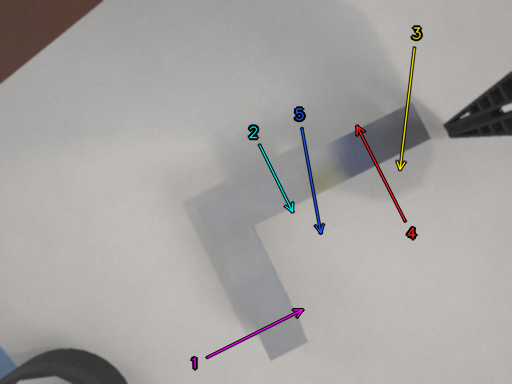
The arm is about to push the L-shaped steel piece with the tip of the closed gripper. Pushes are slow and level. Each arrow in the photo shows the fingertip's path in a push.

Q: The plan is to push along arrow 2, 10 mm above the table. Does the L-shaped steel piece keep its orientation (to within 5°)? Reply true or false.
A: true
